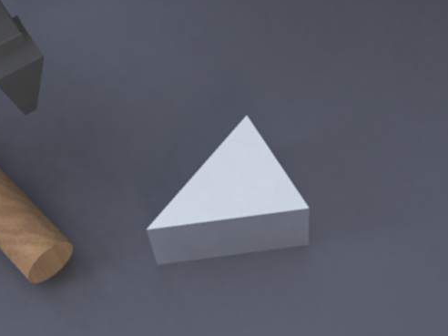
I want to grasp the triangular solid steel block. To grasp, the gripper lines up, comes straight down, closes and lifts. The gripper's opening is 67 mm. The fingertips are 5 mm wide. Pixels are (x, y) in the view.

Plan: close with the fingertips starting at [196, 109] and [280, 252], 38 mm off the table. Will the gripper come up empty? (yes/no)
yes
